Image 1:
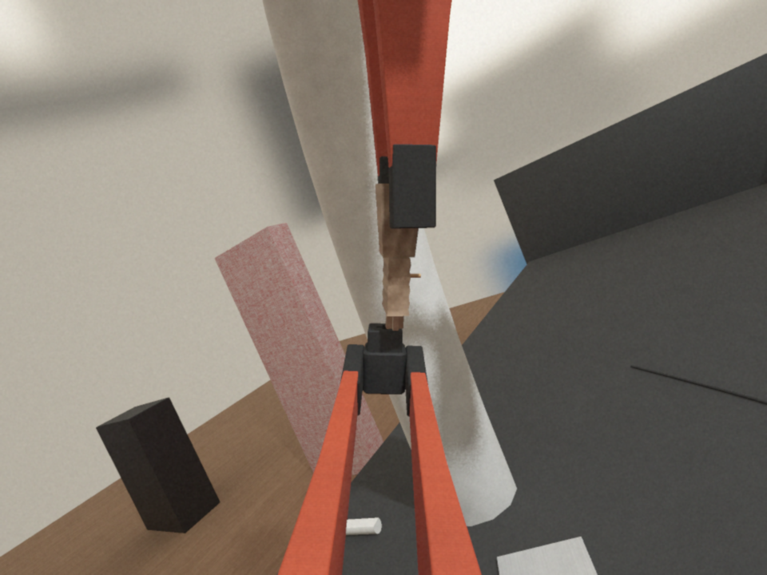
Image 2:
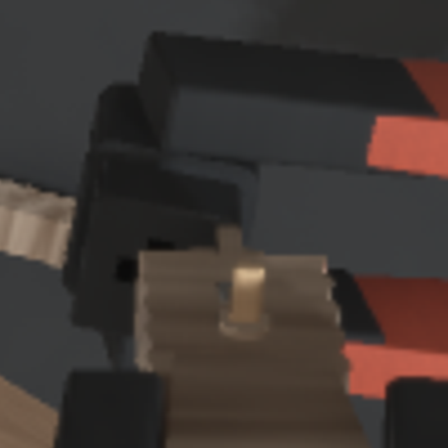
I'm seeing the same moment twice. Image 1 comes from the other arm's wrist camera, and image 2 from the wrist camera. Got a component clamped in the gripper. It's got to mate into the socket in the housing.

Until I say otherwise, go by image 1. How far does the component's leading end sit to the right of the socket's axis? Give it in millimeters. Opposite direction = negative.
+3.4
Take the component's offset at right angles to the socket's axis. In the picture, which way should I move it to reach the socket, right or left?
left
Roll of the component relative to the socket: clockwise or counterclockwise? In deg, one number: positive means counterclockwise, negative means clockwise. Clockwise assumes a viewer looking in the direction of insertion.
+7
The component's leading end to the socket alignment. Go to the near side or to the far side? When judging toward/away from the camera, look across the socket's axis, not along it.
far side
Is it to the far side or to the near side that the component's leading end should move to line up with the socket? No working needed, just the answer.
far side
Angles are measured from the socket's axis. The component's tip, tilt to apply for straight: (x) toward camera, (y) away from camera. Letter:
x
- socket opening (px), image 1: [385, 327]
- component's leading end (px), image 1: [394, 327]
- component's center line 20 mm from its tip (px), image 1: [395, 274]
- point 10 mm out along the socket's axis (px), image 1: [385, 301]
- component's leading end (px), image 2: [225, 258]
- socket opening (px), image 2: [154, 275]
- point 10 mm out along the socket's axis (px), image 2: [147, 328]
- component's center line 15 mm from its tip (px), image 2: [236, 342]
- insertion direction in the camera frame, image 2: [-0.01, -0.32, 0.95]
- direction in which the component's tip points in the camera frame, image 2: [-0.10, -0.33, 0.94]
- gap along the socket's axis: 1.2 mm
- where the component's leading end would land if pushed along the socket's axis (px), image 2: [225, 252]
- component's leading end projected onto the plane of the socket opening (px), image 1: [394, 330]
